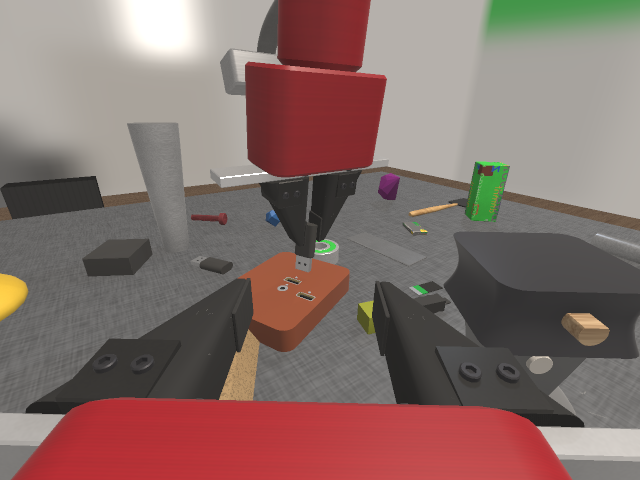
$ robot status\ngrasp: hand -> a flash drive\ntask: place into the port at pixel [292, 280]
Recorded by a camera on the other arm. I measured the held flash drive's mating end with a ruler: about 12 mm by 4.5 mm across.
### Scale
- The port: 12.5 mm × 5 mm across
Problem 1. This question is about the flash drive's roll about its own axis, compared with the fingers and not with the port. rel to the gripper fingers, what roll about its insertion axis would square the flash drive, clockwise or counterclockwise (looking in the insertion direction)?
clockwise
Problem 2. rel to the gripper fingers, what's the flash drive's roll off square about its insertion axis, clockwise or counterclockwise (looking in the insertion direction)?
counterclockwise
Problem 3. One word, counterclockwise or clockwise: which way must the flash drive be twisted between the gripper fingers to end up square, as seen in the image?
clockwise
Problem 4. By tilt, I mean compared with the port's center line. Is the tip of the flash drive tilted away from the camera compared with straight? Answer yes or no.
no
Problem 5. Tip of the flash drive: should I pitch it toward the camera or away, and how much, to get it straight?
Away, 6.2°
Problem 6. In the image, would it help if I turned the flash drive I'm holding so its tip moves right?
Yes
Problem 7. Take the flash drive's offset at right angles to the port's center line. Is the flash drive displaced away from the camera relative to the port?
Yes
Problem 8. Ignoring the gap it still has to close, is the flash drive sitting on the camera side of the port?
No
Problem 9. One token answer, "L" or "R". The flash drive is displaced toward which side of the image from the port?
R
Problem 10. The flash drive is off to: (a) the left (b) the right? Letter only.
b
